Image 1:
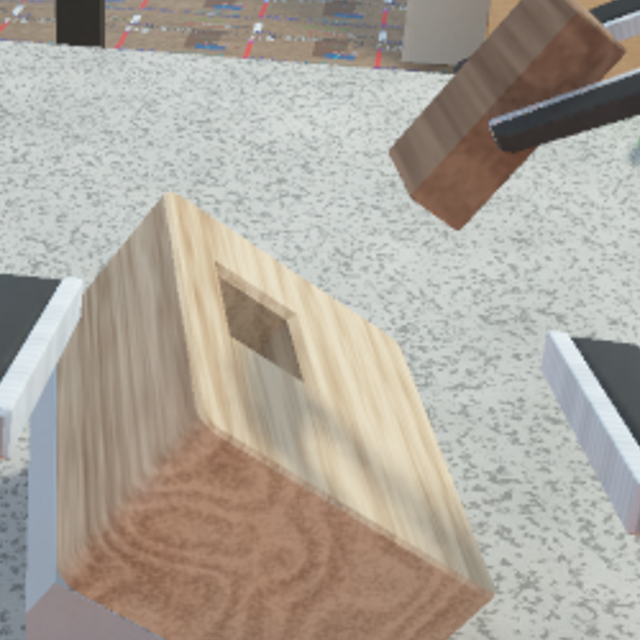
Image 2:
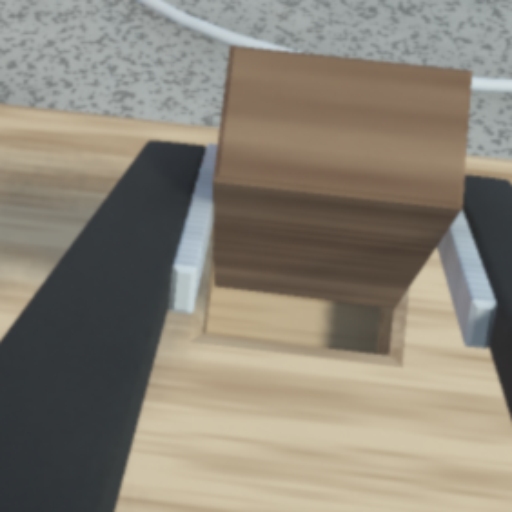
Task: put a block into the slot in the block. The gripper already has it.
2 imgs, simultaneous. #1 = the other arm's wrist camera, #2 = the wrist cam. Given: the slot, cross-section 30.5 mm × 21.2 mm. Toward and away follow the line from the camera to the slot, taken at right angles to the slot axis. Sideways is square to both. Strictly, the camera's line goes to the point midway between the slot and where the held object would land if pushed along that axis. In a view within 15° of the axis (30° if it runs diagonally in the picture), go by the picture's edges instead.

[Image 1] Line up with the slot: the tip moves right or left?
Left

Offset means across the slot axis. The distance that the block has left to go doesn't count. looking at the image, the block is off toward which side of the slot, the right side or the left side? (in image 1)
the right side
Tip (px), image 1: [421, 191]
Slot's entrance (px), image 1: [265, 324]
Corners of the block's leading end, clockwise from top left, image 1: [388, 154], [431, 185], [455, 230], [410, 197]
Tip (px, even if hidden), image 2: [309, 246]
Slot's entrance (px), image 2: [302, 278]
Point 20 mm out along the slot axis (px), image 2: [311, 249]
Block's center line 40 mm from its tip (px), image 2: [336, 149]
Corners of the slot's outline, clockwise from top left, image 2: [217, 206], [402, 227], [391, 354], [201, 331]
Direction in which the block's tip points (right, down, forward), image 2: [0.04, 0.25, 0.97]
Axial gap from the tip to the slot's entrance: 44.7 mm
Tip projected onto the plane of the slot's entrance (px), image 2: [291, 312]
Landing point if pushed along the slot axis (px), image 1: [286, 340]
